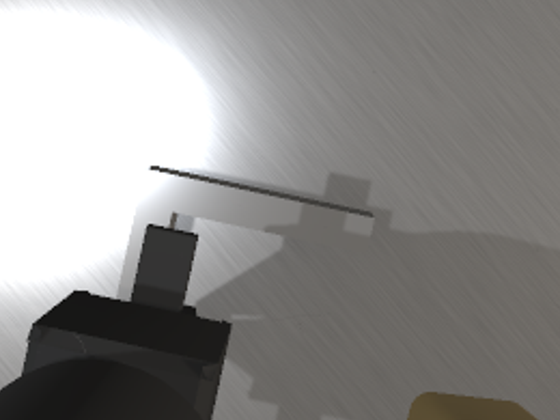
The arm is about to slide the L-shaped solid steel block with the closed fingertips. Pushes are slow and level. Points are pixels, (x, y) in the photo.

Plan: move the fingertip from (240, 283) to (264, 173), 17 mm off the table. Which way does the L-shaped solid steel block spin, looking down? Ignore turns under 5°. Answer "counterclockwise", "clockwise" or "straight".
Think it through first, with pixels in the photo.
In the photo, it goes mostly up.
The center of mass is at (215, 231).
The push's line passes right of the center of mass.
Pushing up, right of the center of mass, turns it counterclockwise.
Answer: counterclockwise
